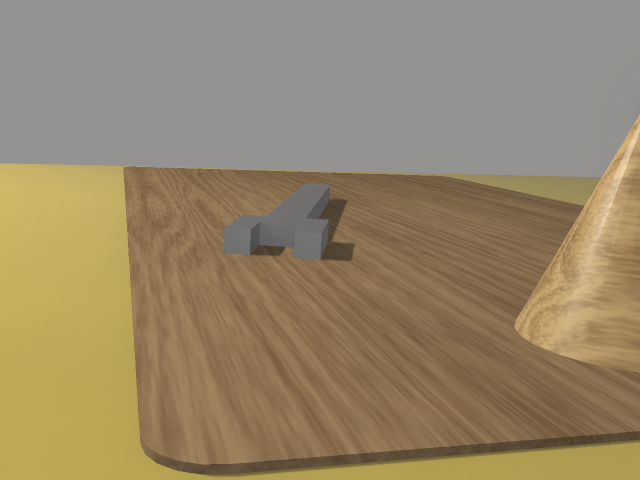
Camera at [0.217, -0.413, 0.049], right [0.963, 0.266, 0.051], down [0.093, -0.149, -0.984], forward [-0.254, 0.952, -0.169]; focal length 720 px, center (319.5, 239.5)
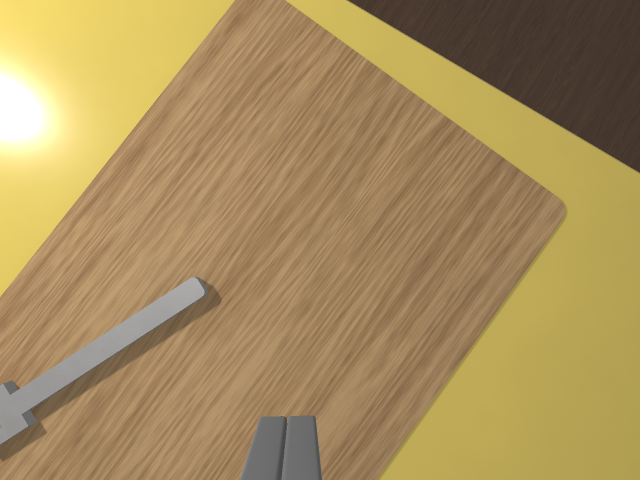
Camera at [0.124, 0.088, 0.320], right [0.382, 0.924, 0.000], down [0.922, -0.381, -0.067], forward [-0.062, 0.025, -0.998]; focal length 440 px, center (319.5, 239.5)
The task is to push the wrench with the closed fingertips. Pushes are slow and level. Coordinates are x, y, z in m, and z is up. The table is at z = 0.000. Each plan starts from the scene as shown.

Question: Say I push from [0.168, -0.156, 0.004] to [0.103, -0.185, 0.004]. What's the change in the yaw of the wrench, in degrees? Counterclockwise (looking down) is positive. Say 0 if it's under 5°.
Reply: -26

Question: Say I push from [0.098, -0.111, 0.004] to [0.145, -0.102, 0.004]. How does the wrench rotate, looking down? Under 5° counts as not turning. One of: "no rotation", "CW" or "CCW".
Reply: CCW

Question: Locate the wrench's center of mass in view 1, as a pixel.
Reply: [298, 212]
